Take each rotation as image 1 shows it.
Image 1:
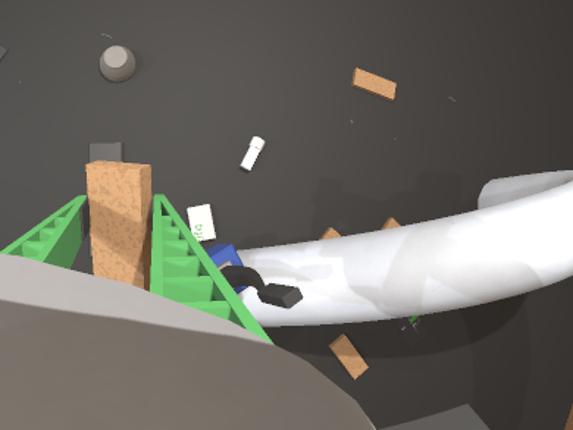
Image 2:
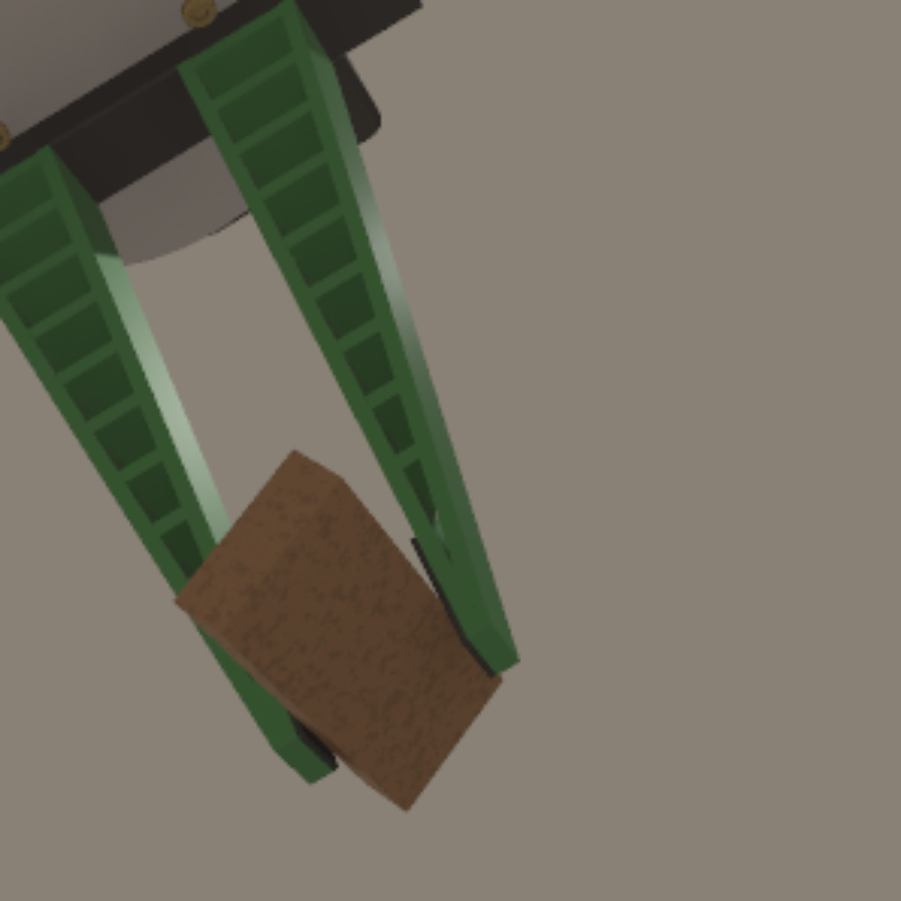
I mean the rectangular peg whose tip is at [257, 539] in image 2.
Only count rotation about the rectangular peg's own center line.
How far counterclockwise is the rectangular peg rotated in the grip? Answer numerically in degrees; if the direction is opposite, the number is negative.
-27
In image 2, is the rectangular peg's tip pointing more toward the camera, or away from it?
toward
